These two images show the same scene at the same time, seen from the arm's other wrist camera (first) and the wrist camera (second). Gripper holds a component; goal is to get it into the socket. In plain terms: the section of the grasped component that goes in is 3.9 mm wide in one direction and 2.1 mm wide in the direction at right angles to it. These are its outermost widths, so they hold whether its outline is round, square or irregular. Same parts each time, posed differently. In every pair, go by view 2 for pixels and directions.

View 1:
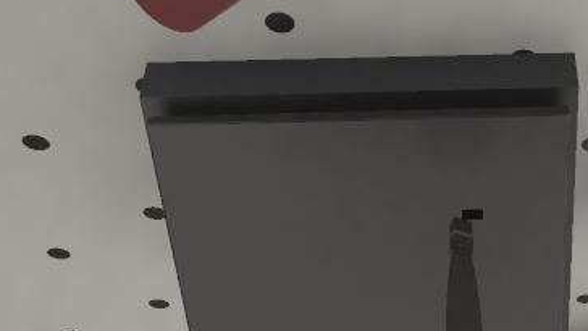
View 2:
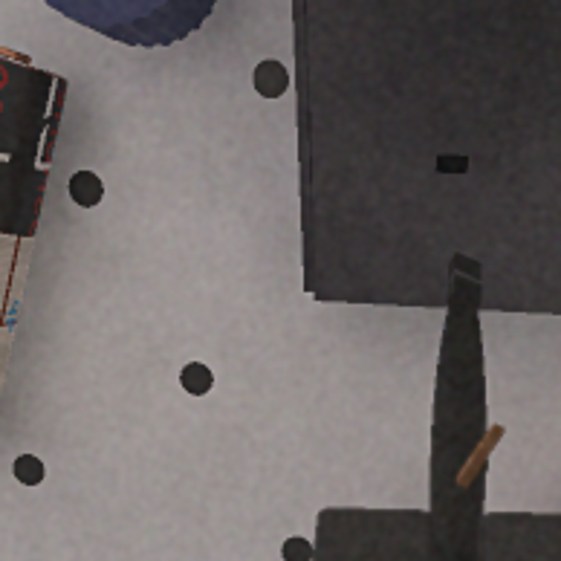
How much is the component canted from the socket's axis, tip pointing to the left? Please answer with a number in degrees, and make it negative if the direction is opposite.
0

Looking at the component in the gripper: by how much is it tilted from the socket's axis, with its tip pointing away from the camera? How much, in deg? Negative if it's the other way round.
0

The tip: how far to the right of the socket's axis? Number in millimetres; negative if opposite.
2.6

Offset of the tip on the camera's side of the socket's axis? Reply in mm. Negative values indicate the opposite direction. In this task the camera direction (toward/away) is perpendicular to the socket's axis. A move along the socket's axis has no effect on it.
-7.2
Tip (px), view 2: (465, 263)
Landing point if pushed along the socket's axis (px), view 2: (467, 212)
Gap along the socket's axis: 14.9 mm

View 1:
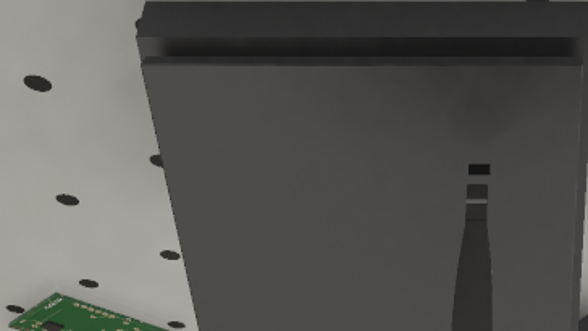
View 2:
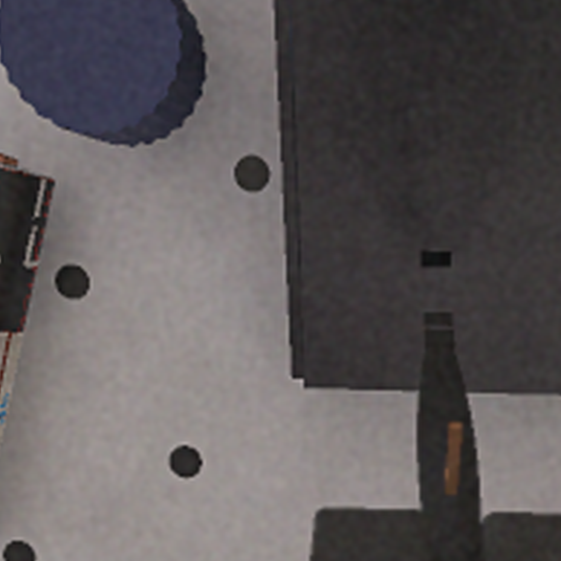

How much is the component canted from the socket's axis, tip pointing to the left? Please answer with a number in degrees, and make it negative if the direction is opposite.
1

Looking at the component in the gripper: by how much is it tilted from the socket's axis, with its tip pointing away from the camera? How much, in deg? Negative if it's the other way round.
7

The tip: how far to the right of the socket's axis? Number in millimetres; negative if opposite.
-0.1

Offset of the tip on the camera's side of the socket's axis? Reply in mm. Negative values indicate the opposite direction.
-3.0
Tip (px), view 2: (437, 319)
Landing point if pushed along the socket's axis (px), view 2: (435, 277)
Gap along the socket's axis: 12.1 mm
